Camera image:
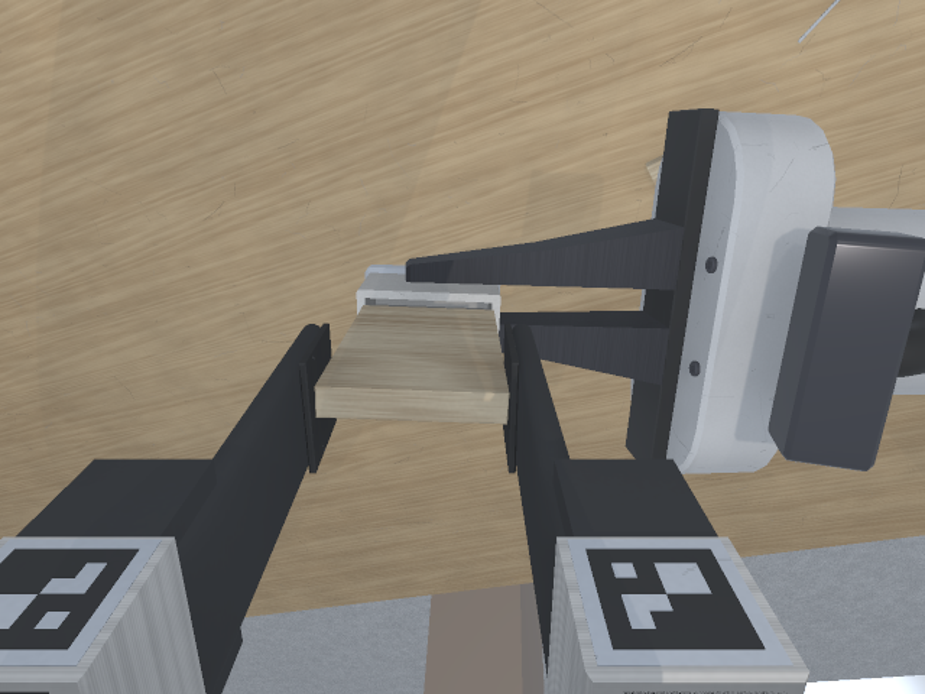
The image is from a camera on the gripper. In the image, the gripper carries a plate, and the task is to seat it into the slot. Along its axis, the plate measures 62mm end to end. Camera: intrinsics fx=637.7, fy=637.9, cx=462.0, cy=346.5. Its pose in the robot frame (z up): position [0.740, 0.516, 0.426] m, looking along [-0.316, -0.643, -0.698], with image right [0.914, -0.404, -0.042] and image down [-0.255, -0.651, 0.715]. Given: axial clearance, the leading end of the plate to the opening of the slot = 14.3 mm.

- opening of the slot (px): (428, 313)
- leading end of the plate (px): (428, 318)
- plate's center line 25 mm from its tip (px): (423, 345)
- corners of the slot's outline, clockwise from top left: (364, 298), (492, 302), (490, 328), (365, 324)
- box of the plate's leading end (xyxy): [363, 305, 493, 331]
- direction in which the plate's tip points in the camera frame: [0.00, -0.31, 0.95]
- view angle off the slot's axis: 15°
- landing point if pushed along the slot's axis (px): (430, 305)
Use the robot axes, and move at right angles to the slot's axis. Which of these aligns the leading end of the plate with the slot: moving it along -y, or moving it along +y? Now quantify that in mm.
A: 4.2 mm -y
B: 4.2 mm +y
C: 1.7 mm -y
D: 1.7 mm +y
C
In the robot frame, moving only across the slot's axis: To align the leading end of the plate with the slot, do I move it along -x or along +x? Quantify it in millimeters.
1.6 mm -x
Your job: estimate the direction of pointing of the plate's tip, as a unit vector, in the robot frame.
[-0.22, -0.41, -0.89]
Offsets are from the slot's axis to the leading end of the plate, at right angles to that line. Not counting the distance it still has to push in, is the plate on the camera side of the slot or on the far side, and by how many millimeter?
On the camera side, 2.6 mm.
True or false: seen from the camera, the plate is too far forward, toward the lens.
True
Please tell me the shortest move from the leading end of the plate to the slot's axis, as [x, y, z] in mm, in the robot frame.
[-1.6, -1.7, 1.2]
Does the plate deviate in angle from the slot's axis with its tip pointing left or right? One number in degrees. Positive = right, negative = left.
0
